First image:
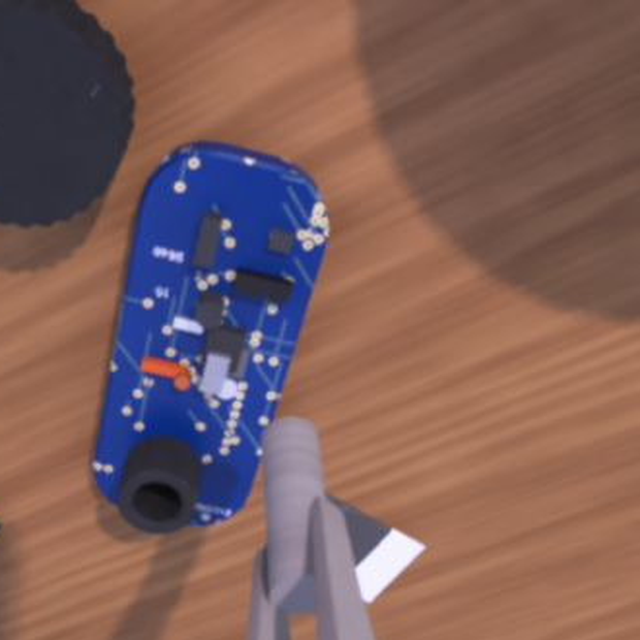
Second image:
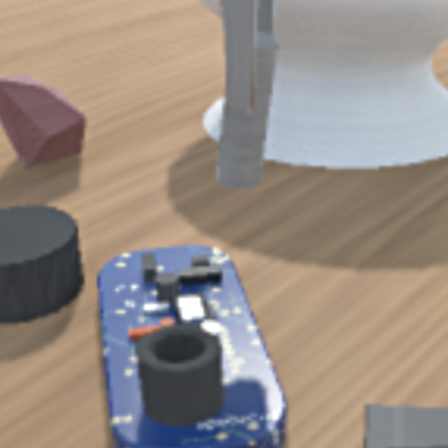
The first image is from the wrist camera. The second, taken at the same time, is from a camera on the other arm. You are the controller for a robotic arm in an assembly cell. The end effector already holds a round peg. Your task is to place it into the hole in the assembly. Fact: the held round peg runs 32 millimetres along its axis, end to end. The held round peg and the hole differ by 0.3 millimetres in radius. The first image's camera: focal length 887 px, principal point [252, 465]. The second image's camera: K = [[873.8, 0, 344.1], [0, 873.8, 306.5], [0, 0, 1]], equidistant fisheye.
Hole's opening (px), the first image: [156, 504]
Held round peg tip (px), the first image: [289, 438]
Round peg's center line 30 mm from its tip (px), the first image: [302, 584]
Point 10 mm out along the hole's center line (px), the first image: [151, 535]
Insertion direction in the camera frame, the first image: [0.01, -0.57, 0.82]
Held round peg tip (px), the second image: [238, 177]
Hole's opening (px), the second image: [178, 345]
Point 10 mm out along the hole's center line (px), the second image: [174, 299]
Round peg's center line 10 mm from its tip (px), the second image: [243, 136]
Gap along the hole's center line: 18.3 mm
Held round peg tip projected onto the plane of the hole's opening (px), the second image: [240, 253]
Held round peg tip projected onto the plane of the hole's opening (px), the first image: [287, 383]
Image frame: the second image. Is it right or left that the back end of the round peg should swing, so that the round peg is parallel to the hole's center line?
Left
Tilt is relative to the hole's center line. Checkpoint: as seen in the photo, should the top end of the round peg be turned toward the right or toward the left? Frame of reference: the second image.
left
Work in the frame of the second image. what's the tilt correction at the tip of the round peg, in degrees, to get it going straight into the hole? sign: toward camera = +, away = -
+9°
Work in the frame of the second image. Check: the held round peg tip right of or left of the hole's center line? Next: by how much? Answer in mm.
Right, 13.8 mm
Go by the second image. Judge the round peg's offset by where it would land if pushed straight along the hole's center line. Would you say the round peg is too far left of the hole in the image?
No
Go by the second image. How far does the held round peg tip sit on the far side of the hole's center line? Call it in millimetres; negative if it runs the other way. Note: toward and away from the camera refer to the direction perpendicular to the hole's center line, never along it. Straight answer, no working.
35.7
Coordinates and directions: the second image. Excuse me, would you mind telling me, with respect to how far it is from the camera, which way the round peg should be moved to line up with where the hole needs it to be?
Nearer the camera
